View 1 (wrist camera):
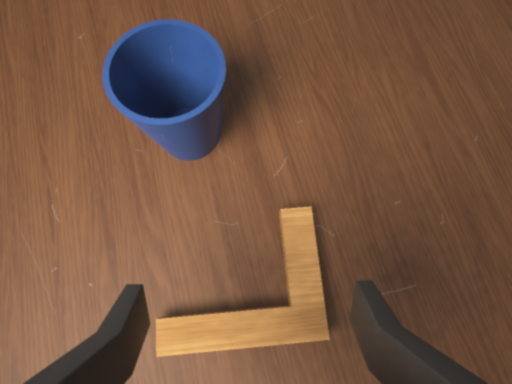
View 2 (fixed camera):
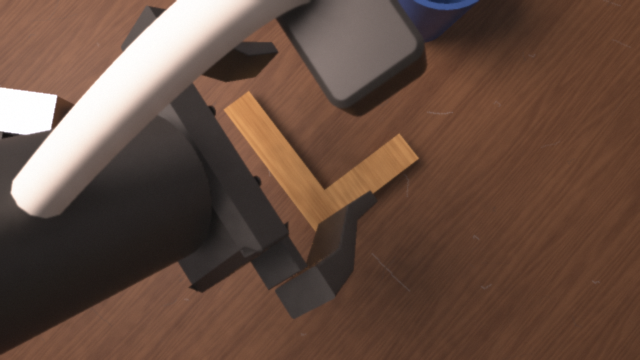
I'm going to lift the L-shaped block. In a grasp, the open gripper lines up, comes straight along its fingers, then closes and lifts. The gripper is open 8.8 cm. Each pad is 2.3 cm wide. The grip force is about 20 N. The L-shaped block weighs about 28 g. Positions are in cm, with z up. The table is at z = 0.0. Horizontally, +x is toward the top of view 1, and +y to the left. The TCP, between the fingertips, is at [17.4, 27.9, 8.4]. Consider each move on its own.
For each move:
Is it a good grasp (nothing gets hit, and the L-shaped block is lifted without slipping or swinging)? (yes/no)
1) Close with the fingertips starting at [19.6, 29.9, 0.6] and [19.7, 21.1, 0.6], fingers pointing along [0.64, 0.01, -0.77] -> no
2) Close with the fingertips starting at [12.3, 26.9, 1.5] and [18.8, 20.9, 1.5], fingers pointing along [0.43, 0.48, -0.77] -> no
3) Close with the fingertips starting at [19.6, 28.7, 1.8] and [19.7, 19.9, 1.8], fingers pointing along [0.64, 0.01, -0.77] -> yes
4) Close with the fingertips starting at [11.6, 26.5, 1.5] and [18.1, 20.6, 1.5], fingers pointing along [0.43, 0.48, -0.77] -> no
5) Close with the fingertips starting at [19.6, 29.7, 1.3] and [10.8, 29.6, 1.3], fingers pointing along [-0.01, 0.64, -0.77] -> yes
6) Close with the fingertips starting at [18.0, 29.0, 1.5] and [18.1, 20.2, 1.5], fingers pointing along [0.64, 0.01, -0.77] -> yes
